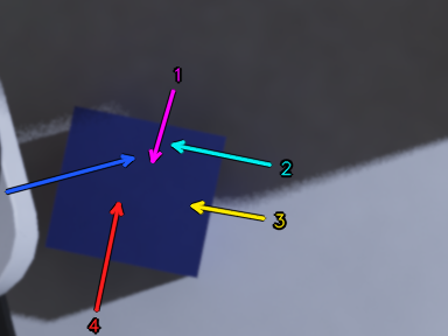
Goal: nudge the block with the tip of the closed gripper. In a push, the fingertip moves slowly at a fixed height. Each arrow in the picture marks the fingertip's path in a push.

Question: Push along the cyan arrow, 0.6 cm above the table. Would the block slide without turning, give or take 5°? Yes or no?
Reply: No
